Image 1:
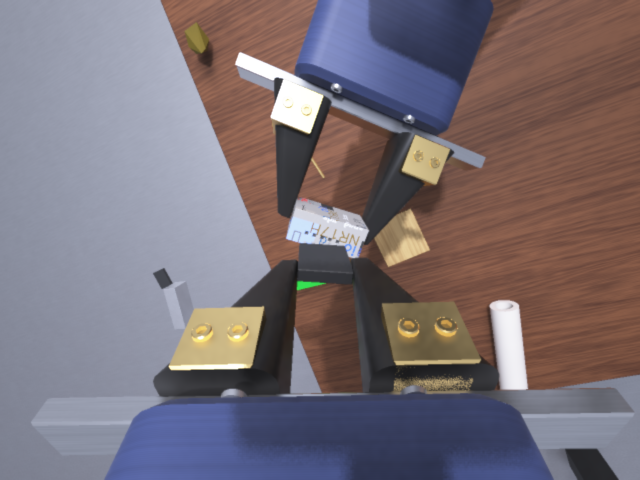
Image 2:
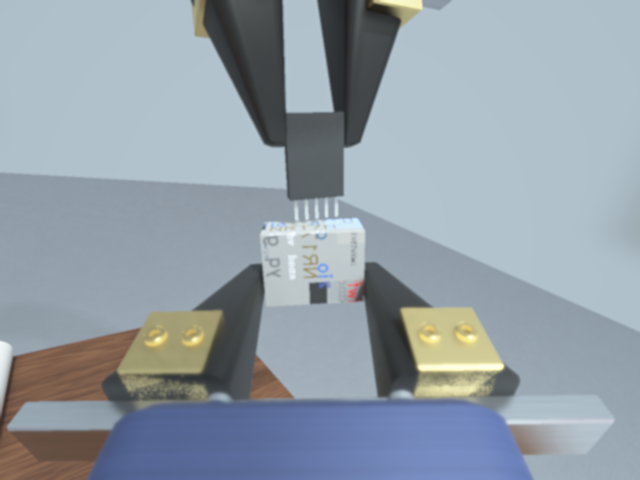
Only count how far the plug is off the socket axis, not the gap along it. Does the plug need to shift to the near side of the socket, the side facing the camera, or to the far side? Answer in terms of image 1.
near

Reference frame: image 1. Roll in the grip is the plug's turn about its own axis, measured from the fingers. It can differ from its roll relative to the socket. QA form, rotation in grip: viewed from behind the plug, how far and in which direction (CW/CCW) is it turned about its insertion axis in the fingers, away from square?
7° CW

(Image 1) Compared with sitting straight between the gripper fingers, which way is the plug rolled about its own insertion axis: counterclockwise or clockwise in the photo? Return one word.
clockwise

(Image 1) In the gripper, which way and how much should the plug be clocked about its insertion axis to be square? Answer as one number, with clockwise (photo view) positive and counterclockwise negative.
-7°

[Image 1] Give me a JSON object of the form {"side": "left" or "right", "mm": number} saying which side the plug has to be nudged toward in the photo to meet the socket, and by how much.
{"side": "right", "mm": 0.8}

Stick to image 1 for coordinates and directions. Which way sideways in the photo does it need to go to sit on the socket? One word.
right

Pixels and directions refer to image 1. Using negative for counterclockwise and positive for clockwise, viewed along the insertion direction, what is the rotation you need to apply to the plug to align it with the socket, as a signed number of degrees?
+13°

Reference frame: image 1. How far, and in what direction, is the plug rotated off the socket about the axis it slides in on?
13 degrees counterclockwise
